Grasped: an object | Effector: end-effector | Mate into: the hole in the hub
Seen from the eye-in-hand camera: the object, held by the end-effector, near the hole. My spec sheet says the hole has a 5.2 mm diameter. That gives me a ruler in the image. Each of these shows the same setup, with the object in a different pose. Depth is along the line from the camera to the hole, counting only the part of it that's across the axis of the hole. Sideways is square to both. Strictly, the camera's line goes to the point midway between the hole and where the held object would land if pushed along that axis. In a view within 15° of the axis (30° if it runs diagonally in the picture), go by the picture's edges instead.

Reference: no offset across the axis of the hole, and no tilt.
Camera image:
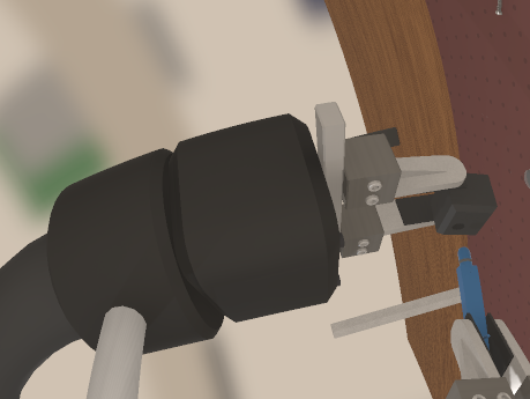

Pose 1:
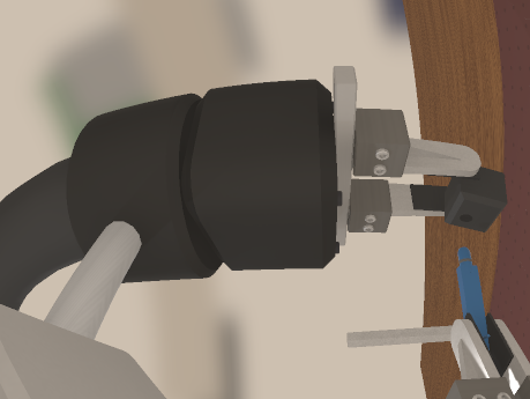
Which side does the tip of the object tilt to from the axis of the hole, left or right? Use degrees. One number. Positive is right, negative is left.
-11
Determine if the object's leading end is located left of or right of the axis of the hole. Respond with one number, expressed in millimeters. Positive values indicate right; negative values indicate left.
-1.3
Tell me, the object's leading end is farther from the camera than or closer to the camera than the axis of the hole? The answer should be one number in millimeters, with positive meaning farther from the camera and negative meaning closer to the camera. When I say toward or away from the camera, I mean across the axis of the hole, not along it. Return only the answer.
2.9
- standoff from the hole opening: 11.8 mm

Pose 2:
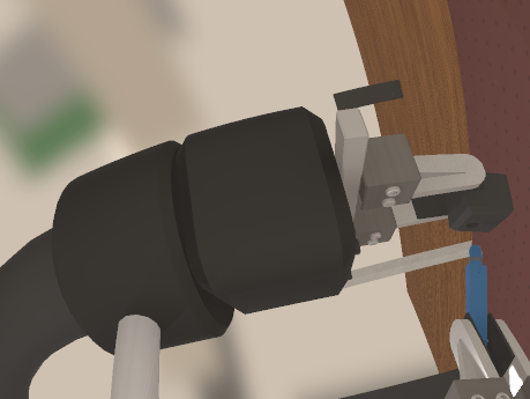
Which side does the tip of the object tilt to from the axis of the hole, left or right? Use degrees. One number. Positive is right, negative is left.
5
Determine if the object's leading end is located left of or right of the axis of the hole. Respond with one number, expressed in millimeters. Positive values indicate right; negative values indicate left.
-0.2
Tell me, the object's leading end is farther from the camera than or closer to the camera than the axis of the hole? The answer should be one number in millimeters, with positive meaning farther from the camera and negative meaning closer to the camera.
-2.2
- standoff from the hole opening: 8.9 mm
